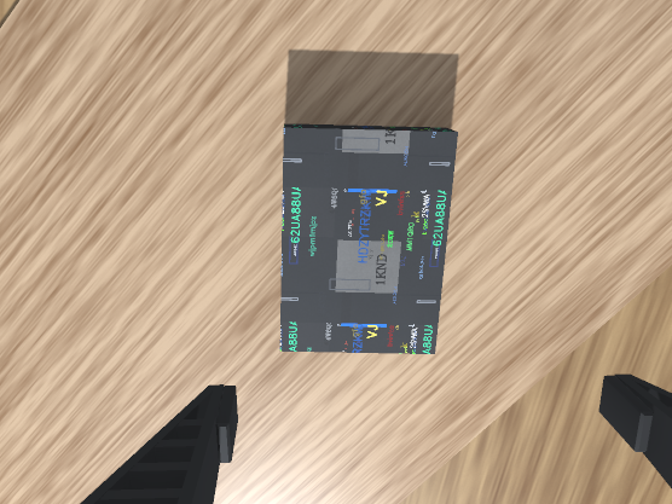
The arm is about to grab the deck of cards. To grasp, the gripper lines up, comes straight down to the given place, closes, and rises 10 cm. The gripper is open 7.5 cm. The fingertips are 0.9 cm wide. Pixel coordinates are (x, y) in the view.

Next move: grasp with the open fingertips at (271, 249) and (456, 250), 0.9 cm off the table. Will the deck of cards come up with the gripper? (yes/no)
yes
